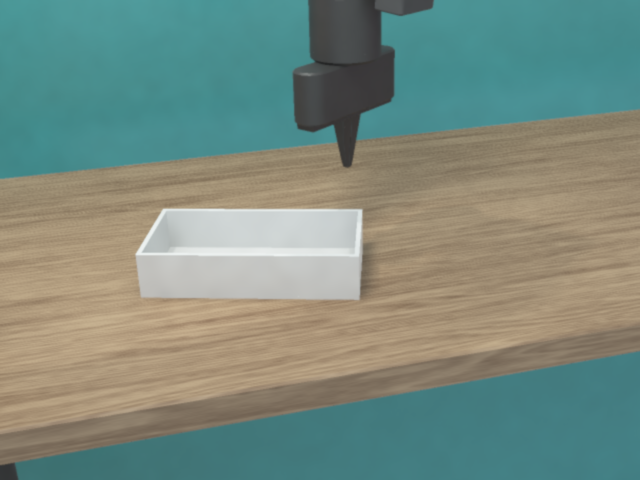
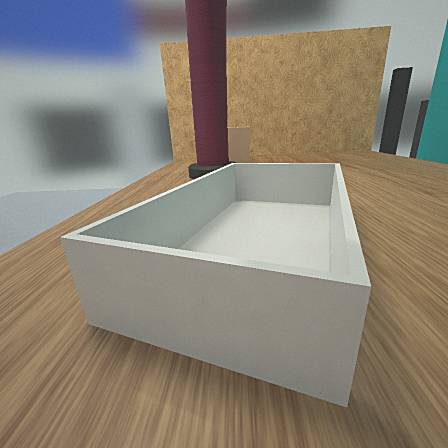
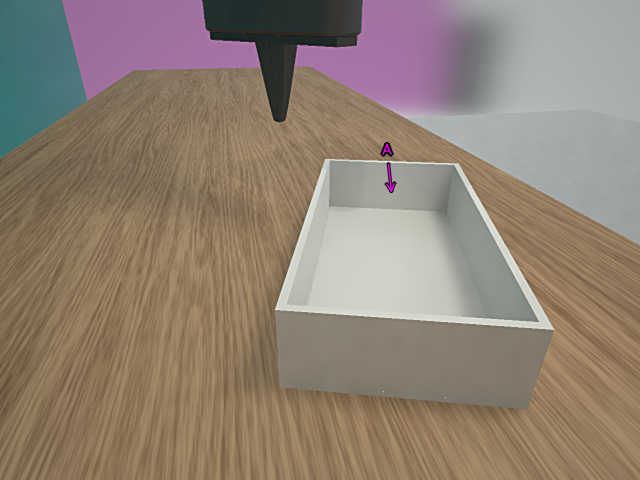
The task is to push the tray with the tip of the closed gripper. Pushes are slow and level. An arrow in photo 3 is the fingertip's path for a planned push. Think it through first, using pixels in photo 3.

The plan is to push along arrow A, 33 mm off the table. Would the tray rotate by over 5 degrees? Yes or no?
Center of mass: [393, 254]
Path: [388, 163] to [391, 191]
The line of the push goes through the center of mass.
That leaves almost no lever to turn it.
Answer: No
